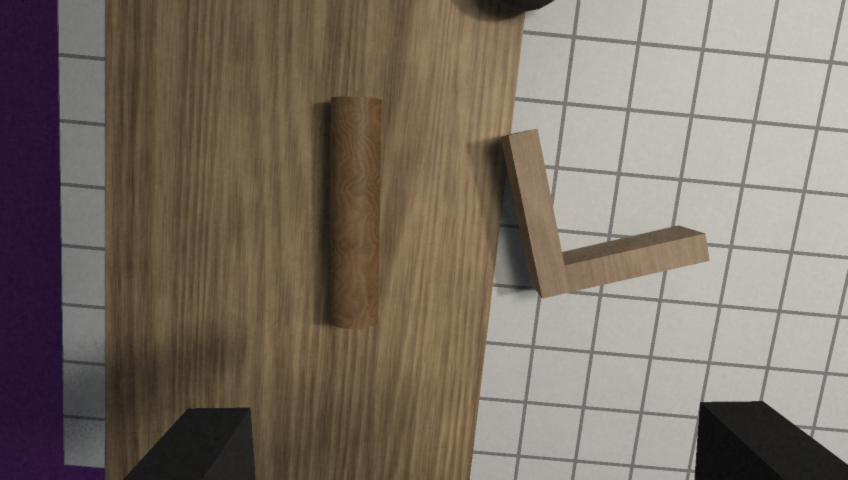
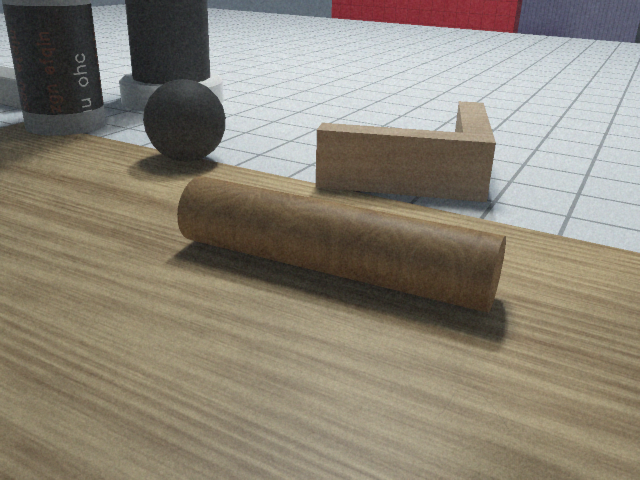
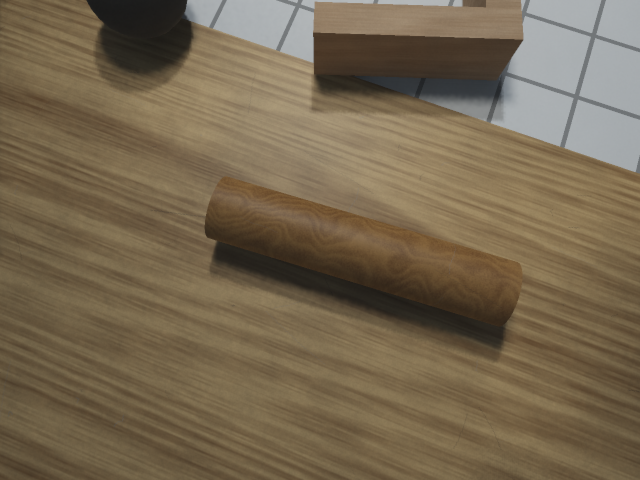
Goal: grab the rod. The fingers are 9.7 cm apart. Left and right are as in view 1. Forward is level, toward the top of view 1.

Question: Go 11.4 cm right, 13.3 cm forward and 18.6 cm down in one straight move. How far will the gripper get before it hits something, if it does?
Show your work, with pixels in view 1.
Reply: Path of the gripper's tip: (474, 439) to (668, 12)
Height above the table: 23.8 cm to 5.2 cm
Nothing is in the way.
Answer: All the way
